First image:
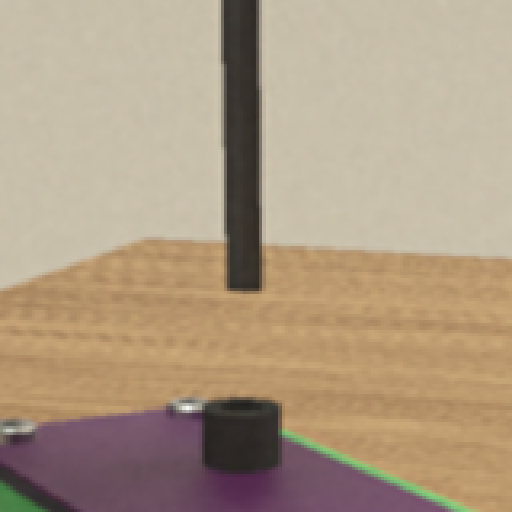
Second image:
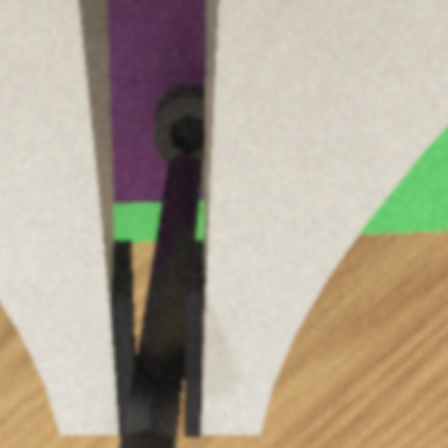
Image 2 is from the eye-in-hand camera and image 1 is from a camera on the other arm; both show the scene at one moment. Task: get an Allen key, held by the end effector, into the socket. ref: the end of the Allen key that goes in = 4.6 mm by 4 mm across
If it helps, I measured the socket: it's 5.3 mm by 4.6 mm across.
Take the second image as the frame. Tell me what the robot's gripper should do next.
Turn the Allen key 3° anticlockwise, as seen from its back end. Then push it straight in.

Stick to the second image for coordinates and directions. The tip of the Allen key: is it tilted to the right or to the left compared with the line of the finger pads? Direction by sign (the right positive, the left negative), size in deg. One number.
2
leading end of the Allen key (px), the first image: (244, 290)
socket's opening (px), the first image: (241, 406)
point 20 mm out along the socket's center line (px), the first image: (239, 223)
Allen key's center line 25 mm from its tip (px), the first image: (241, 47)
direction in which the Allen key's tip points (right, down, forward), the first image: [-0.01, 0.91, 0.40]
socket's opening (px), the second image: (189, 134)
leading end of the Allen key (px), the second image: (185, 170)
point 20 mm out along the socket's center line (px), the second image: (187, 185)
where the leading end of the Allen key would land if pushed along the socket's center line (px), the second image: (186, 137)
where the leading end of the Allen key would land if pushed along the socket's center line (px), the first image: (245, 406)
